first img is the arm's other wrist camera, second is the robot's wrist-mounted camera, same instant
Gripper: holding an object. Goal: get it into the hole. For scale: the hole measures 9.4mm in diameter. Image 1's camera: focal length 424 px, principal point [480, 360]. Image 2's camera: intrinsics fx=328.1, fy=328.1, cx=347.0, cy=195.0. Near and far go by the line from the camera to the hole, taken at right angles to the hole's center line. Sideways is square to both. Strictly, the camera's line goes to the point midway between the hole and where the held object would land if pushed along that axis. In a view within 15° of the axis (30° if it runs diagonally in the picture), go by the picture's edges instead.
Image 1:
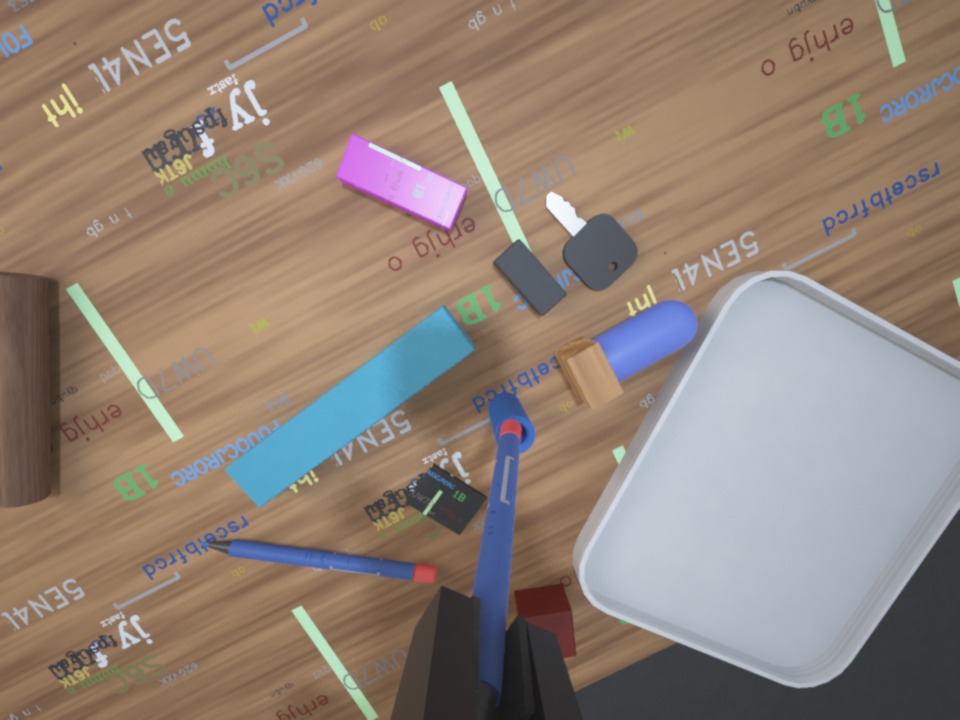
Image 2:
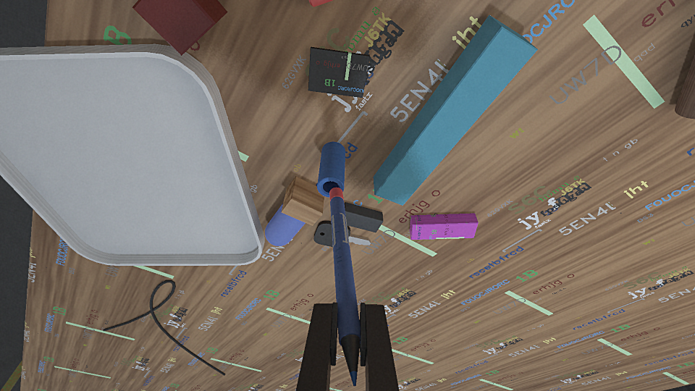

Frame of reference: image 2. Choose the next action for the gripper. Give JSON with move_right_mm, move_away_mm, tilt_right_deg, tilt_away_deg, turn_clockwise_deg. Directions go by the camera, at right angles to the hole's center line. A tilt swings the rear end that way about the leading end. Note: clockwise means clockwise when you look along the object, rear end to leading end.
{"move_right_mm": -3.4, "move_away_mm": -2.2, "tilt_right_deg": -4, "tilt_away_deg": 12, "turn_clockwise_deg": 0}
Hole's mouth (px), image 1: [515, 435]
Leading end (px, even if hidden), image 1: [511, 427]
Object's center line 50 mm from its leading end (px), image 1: [501, 510]
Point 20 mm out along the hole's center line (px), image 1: [523, 456]
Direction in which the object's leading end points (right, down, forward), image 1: [0.13, -0.31, 0.94]
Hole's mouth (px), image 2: [330, 188]
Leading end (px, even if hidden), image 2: [336, 192]
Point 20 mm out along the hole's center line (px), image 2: [328, 212]
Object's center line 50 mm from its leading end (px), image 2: [341, 246]
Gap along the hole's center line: 0.8 mm
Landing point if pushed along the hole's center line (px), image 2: [336, 191]
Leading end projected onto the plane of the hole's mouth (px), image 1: [511, 426]
